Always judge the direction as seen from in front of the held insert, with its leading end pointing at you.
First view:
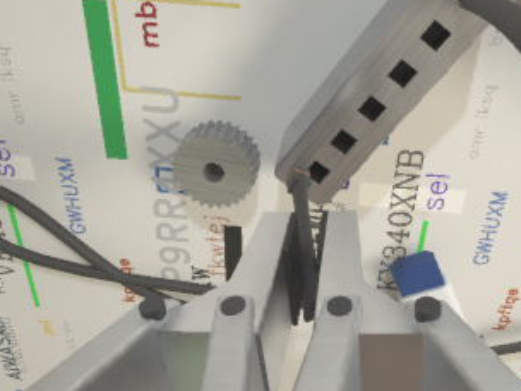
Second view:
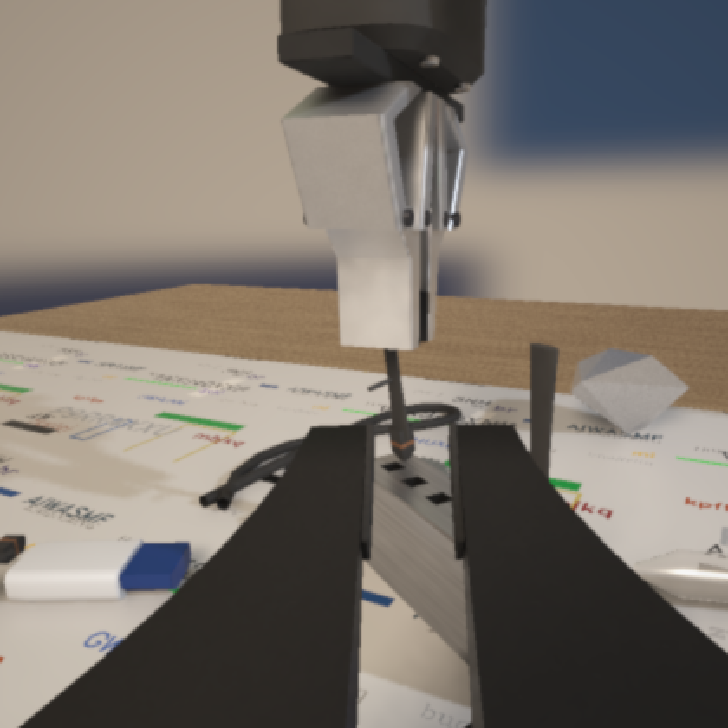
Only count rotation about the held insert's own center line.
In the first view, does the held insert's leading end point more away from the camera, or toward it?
Away
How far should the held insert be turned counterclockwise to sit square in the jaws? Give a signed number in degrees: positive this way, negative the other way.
-31
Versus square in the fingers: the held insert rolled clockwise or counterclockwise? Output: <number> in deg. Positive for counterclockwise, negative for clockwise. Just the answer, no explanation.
+31
